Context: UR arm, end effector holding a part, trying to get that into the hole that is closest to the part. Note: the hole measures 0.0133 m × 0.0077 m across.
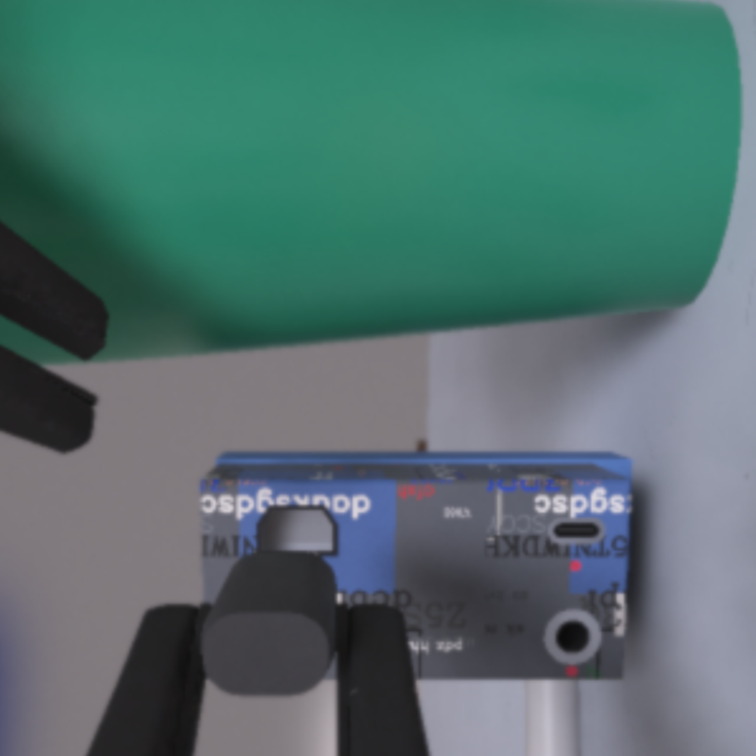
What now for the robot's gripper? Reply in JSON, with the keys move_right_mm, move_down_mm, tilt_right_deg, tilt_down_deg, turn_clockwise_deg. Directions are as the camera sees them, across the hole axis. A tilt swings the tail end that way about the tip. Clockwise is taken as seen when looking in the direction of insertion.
{"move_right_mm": 0.1, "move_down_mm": 0.1, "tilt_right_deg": 0, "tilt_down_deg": 0, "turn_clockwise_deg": 0}
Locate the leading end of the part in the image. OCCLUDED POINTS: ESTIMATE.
[285, 575]
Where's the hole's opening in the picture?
[297, 530]
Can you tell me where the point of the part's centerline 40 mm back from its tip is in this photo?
[268, 645]
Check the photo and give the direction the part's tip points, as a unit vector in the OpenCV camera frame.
[0.00, -0.17, 0.99]
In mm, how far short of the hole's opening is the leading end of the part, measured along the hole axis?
Hard to tell when looking along the axis: probably 41 to 63 mm. A look from the side would settle it.
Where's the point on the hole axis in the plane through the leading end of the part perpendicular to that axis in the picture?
[285, 576]
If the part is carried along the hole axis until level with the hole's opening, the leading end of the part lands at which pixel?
[296, 529]
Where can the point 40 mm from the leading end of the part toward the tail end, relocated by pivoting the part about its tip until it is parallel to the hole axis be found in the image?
[267, 645]
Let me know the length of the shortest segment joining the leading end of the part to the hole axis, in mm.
0.1 mm
